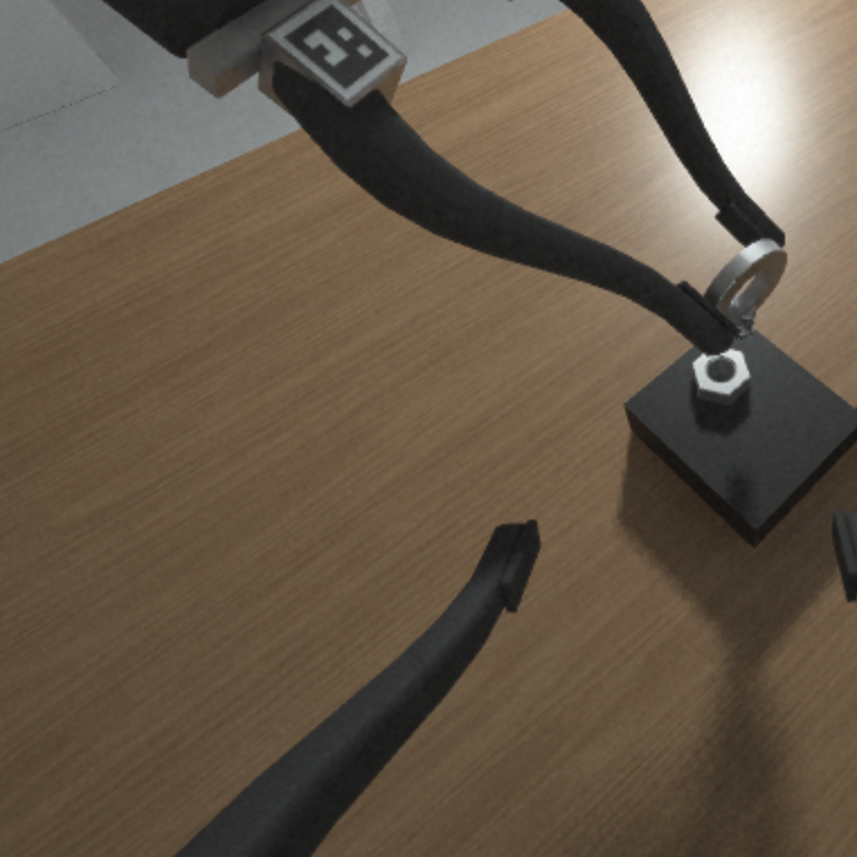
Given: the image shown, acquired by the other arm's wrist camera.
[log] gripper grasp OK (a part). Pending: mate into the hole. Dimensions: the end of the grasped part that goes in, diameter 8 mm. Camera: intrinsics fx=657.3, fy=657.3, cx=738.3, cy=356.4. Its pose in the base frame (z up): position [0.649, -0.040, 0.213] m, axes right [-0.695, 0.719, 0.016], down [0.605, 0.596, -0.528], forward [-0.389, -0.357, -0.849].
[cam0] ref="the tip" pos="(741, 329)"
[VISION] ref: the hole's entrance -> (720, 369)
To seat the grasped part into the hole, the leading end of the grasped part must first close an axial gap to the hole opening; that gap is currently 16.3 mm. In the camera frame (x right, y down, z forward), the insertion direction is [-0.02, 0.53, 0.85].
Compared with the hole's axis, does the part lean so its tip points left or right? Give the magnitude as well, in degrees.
0°

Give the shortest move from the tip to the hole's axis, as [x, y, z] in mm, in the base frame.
[8.0, -1.2, 0.0]

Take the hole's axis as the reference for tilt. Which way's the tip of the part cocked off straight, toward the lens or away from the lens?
Away

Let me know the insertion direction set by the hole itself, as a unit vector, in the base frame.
[0.00, 0.00, -1.00]

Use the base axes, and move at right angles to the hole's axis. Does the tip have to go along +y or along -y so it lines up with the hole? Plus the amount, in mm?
-y, 1 mm

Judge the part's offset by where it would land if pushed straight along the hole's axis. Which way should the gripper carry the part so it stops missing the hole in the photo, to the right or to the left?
It should carry it to the left.

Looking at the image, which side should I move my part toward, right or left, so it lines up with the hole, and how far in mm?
Left, 6 mm

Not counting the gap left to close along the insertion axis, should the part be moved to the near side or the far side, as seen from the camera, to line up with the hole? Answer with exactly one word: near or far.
near

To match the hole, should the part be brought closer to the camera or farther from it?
Closer

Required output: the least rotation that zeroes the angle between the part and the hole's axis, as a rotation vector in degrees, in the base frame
[6, -5, 0]
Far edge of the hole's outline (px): (721, 357)
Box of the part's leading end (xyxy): [729, 318, 753, 340]
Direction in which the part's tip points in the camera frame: [-0.02, 0.41, 0.91]
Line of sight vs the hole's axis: 31°
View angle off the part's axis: 26°
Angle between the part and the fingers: 55°
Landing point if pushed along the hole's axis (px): (740, 356)
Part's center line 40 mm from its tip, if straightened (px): (744, 242)
